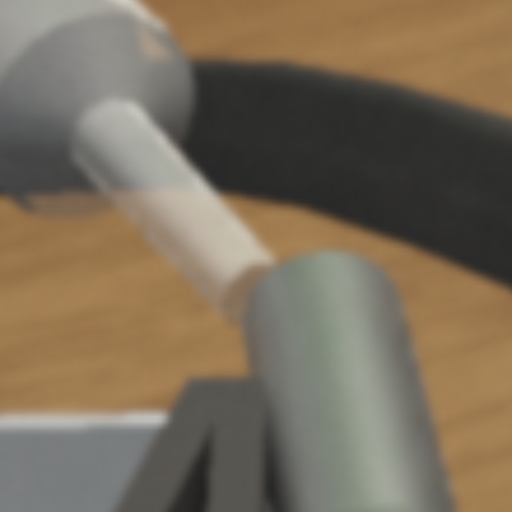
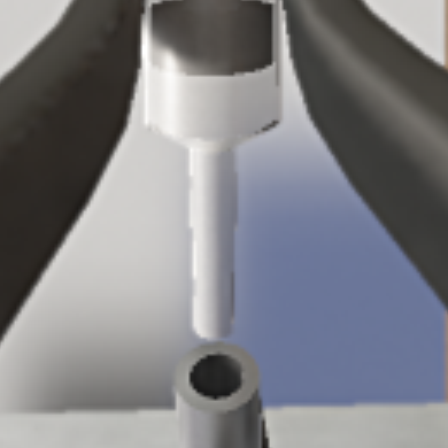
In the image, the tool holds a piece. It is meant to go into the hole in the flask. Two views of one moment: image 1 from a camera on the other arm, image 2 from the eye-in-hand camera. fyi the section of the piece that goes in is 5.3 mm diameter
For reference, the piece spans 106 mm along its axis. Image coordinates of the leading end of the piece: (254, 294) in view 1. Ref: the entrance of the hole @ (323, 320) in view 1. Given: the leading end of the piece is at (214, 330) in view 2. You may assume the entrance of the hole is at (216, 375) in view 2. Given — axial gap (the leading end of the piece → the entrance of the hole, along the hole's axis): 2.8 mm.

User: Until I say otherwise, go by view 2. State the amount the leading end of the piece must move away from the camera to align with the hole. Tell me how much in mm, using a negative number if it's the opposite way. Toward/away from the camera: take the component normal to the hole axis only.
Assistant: -4
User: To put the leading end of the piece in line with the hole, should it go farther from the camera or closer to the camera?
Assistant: closer
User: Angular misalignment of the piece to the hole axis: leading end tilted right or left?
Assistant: left
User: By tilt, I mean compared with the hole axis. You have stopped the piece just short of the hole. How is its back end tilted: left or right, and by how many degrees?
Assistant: Right, 2°
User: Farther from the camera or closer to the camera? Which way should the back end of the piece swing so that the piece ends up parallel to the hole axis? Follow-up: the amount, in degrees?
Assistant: closer, 21 degrees
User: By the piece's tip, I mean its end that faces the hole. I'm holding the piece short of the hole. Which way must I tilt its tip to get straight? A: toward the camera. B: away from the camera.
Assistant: B
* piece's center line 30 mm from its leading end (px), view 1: (54, 77)
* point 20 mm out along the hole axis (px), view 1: (285, 137)
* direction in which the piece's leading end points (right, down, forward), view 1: [0.46, 0.33, -0.82]
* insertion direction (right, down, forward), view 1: [0.11, 0.41, -0.91]
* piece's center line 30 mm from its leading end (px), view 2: (212, 63)
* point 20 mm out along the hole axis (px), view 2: (209, 233)
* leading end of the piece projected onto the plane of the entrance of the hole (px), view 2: (215, 348)
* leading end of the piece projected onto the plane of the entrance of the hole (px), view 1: (258, 322)
